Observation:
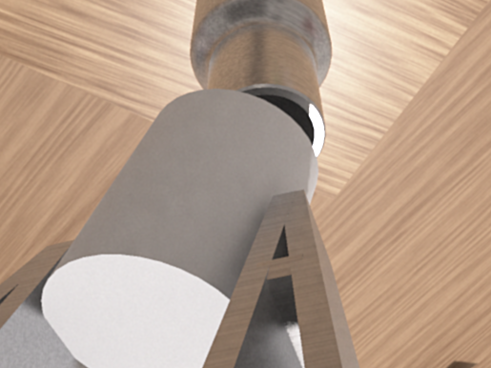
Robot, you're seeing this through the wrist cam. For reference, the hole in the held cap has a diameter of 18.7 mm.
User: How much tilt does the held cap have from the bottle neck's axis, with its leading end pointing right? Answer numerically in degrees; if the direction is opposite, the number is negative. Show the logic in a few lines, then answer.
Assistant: Leading end at (235, 157)
20 mm back along its center line: (179, 270)
If it were straight, that would be at (232, 261)
The difference has a component of 53.9 px left
At about 9.01 px/mm, that's 53.9 / 9.01 = 6.0 mm
Its back end leans asin(6.0 / 20) = 17° that way, so its leading end points right
=> 17
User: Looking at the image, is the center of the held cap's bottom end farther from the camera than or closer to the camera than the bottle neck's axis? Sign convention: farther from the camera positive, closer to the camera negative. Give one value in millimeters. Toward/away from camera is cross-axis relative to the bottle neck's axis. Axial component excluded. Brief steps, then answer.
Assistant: Leading end at (235, 157), bottle neck at (265, 137)
Gap along the axis ≈ 5.1 mm
Pushed straight on, it lands at (235, 136)
Its miss has a component of 1.6 px closer to the camera
Scale that way ≈ 5.75 px/mm
Offset = 1.6 / 5.75 = 0.3 mm
=> -0.3
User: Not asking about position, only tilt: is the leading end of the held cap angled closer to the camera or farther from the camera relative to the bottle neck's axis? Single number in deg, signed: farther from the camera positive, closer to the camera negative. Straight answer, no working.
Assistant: -6
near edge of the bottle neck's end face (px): (265, 85)
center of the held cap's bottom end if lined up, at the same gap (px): (266, 158)
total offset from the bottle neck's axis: 4.2 mm
